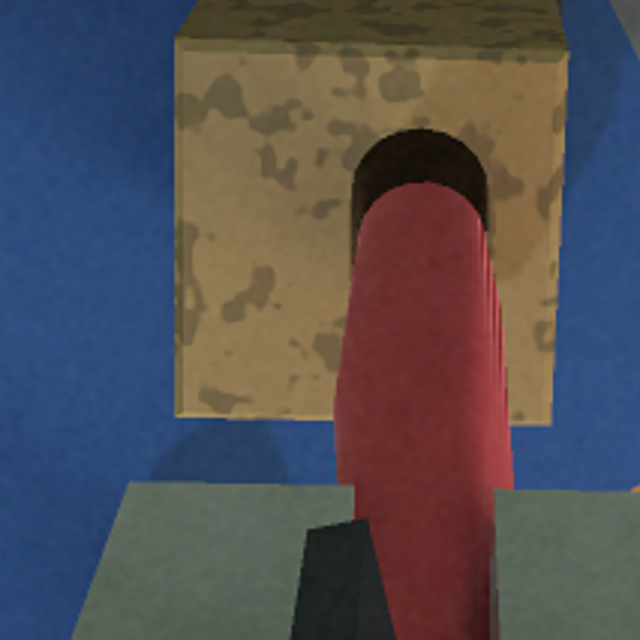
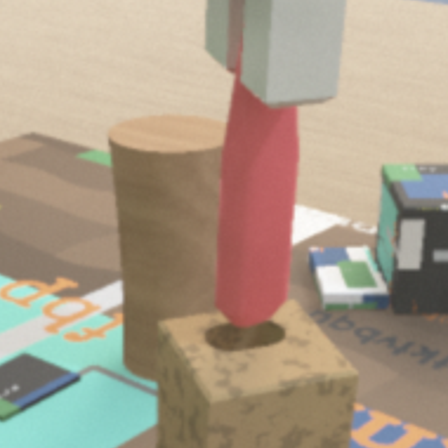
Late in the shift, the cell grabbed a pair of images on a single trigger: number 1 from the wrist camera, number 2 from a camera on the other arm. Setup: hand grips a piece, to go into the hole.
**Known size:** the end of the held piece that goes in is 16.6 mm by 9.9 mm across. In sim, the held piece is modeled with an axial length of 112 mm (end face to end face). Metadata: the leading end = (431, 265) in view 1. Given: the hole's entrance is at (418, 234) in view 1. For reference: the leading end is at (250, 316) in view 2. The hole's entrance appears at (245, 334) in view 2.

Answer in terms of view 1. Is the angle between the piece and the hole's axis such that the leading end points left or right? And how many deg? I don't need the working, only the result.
0°
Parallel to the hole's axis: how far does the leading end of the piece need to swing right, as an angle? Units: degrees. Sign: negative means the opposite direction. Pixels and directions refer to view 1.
0
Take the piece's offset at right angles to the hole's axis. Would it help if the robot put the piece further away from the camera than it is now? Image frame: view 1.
No
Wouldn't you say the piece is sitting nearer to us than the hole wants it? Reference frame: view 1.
No
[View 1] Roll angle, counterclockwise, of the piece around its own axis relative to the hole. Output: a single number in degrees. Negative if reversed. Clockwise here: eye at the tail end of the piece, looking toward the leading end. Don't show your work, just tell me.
14
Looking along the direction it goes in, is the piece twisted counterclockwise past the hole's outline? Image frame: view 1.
Yes.
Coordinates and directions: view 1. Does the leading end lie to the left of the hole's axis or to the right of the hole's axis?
right
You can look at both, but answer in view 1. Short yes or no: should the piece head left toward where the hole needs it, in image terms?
Yes
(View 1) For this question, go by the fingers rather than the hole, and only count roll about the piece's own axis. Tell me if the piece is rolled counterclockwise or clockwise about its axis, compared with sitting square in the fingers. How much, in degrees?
counterclockwise, 14°
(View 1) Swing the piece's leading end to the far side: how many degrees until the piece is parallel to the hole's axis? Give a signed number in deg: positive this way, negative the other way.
0
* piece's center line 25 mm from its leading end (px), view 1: (427, 389)
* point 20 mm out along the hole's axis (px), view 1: (414, 323)
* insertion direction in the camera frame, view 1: [-0.04, -0.24, 0.97]
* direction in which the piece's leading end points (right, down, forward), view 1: [-0.04, -0.24, 0.97]
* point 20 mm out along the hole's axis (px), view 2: (250, 250)
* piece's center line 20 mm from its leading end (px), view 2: (255, 231)
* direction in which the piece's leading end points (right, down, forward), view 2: [-0.05, 0.84, 0.54]
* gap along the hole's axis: 3.5 mm
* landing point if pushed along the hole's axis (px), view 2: (249, 331)
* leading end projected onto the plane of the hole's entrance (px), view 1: (431, 251)
